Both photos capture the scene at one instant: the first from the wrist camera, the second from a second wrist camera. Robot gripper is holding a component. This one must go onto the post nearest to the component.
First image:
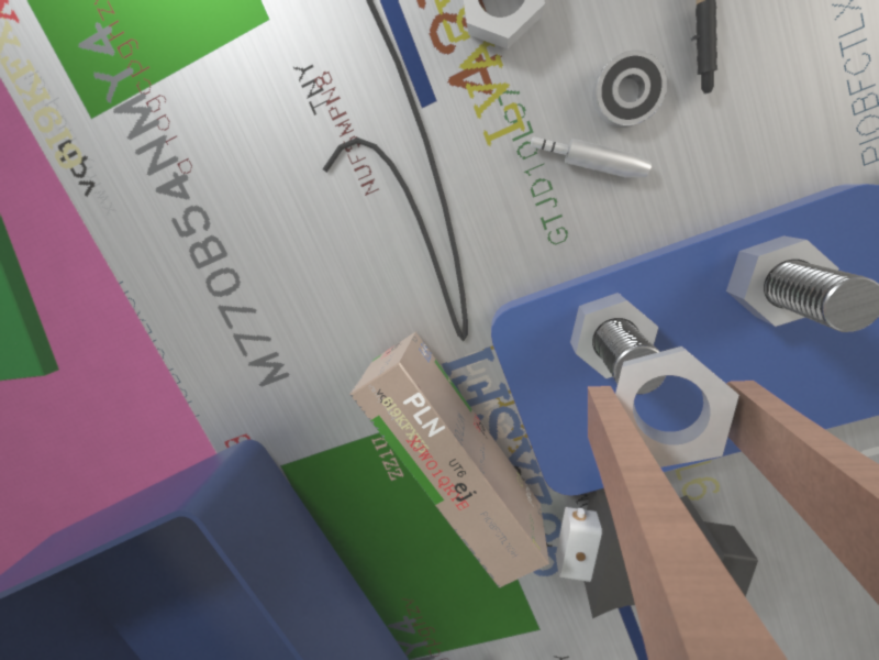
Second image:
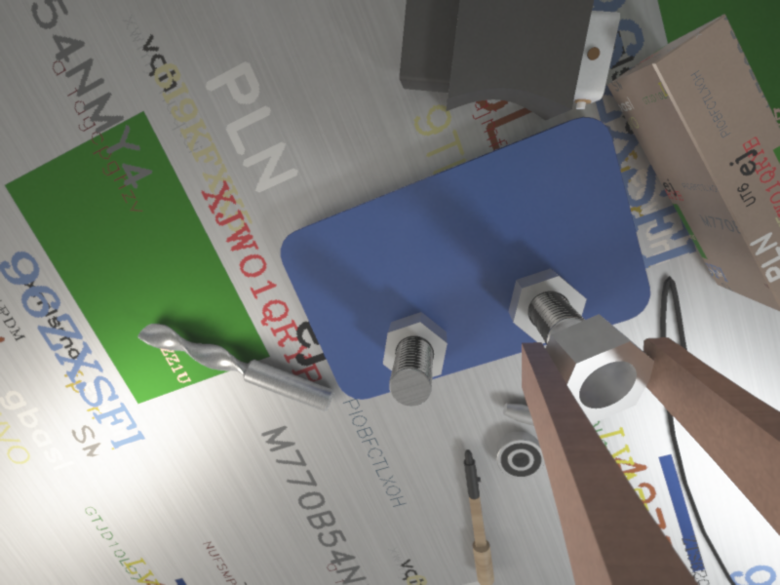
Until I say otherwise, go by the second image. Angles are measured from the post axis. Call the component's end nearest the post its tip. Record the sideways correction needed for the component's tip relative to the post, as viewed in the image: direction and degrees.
Right, 17°
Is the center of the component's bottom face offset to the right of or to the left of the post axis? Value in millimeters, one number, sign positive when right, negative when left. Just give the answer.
-2.4
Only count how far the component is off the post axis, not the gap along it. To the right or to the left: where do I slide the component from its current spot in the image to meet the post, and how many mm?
To the right, 2.4 mm
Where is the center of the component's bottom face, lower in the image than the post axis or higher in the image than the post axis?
Higher
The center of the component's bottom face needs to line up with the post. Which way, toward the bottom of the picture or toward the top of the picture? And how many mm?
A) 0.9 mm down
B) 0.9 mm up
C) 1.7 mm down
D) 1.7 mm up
C
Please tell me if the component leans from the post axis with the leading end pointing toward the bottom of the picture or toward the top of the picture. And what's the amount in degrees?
13° up
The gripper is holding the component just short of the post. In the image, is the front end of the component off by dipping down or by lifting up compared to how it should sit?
up
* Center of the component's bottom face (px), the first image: (667, 400)
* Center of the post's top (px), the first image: (640, 371)
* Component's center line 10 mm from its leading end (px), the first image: (669, 407)
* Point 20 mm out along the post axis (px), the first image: (663, 399)
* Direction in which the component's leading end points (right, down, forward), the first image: [0.38, -0.04, 0.92]
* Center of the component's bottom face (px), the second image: (579, 355)
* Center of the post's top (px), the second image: (571, 339)
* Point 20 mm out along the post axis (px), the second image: (591, 365)
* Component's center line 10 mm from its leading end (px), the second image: (599, 377)
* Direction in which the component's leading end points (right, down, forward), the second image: [-0.18, -0.49, 0.85]
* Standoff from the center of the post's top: 16.7 mm
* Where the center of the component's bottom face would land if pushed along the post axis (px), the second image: (564, 334)
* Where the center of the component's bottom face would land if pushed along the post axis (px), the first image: (648, 376)
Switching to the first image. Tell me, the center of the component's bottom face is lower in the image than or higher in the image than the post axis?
Lower
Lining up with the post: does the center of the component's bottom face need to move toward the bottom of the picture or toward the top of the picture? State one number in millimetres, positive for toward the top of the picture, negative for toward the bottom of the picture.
1.7
